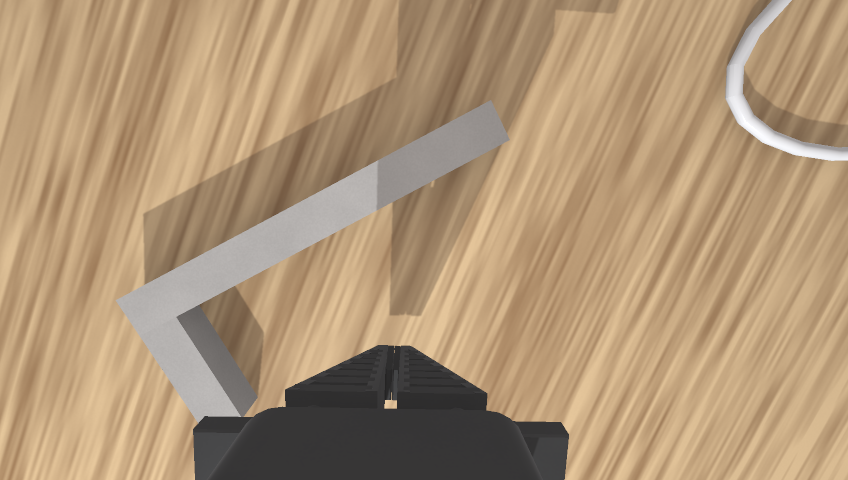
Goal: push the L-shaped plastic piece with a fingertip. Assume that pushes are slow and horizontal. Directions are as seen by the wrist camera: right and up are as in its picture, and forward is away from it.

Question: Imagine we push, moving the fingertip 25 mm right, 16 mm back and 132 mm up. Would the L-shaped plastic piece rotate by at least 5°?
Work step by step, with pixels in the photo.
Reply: The push goes from (394, 359) to (460, 9).
In the photo, it goes mostly up.
The center of mass is at (289, 254).
The push's line passes right of the center of mass.
Pushing up, right of the center of mass, turns it counterclockwise.
Answer: Yes

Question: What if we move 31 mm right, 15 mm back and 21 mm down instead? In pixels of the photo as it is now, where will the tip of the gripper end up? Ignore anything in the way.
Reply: (475, 429)

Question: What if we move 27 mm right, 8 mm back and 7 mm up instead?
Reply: (463, 346)
